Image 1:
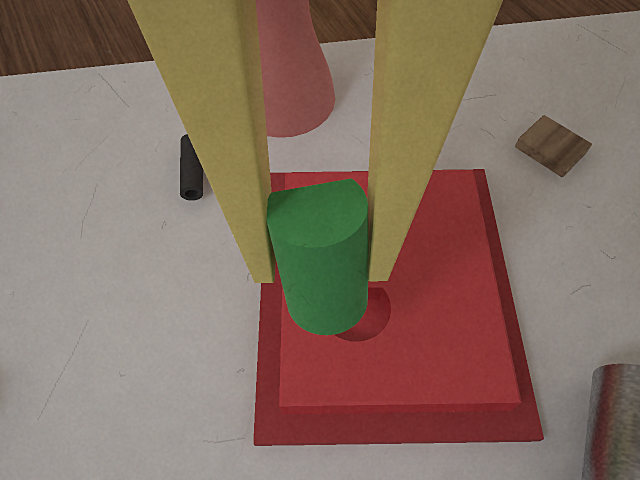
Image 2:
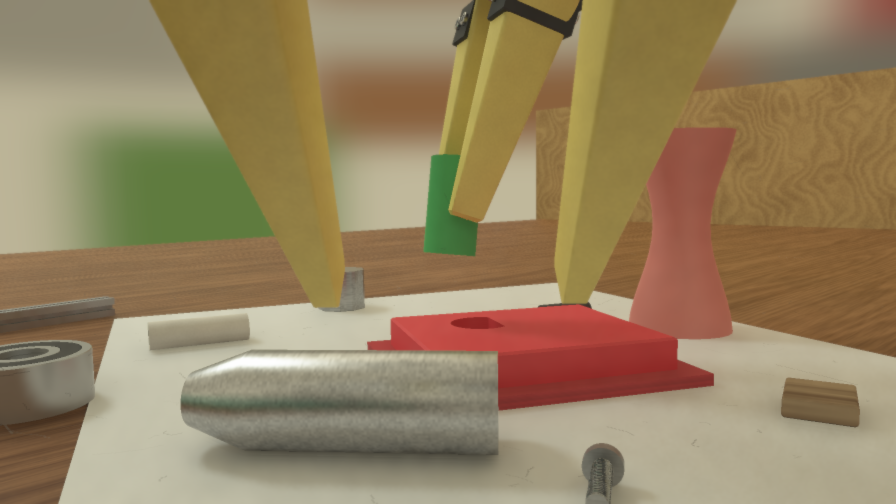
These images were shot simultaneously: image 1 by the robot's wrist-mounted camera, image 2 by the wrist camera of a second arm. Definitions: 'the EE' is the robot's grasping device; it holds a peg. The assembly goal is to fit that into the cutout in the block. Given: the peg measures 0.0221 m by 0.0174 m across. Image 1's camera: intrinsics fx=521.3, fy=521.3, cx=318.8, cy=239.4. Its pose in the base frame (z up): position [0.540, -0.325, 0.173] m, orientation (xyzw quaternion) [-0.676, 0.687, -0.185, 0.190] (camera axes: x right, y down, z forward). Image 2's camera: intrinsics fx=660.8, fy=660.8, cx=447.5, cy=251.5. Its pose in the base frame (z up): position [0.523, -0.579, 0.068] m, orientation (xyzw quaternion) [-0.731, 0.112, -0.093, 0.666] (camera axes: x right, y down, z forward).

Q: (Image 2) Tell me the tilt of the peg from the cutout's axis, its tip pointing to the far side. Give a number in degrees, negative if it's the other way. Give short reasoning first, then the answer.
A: If it were straight, the peg would be seen about 84° from end-on
It's seen about 90° from end-on
Its upper end leans 90 - 84 = 6° to the far side, so its tip points to the near side
Final answer: -6
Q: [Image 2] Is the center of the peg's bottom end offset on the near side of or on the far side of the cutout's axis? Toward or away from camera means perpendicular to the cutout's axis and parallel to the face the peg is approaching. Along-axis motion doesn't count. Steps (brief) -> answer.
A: Image 2: tip at (450, 254), cutout at (480, 322)
Image 1: tip at (327, 298), cutout at (354, 307)
Let g be the gap along the axis, d the offset away from image 2's camera, and s the offset to the right in image 2
s ≈ -11.3 mm
In image 2 it looks 27.3 mm out along the axis: 0.98 g + 0.2 d = 27.3
In image 1 it looks -7.8 mm across the axis (right is positive): -0.99 d + 0.16 s = -7.8
Solving: g = 26.6 mm, d = 6.1 mm
Final answer: Far side
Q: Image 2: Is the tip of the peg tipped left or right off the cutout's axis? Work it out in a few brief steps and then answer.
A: Tip at (450, 254)
30 mm back along its center line: (456, 179)
If it were straight, that would be at (449, 178)
The difference has a component of 7.0 px right
At about 2.51 px/mm, that's 7.0 / 2.51 = 2.8 mm
Its upper end leans asin(2.8 / 30) = 5° that way, so its tip points left
Final answer: Left
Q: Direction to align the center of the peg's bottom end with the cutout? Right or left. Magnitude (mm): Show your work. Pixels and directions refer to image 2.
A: Tip at (450, 254), cutout at (480, 322)
Gap along the axis ≈ 26.7 mm
Pushed straight in, it lands at (451, 319)
Its miss has a component of 28.3 px left
Scale that way ≈ 2.5 px/mm
Offset = 28.3 / 2.5 = 11.3 mm
Final answer: Right, 11.3 mm
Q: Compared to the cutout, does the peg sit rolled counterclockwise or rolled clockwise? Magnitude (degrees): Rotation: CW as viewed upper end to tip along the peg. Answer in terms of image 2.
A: Counterclockwise, 9 deg
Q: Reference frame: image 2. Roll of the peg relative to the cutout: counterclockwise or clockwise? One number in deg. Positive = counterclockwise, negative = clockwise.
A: 9
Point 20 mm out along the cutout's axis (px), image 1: (358, 279)
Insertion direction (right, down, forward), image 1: [0.01, 0.51, 0.86]
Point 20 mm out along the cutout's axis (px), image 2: (479, 272)
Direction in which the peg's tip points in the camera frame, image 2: [-0.08, 1.00, 0.00]
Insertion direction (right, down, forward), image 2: [0.01, 1.00, 0.09]
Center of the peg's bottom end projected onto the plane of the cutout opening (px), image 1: (326, 333)
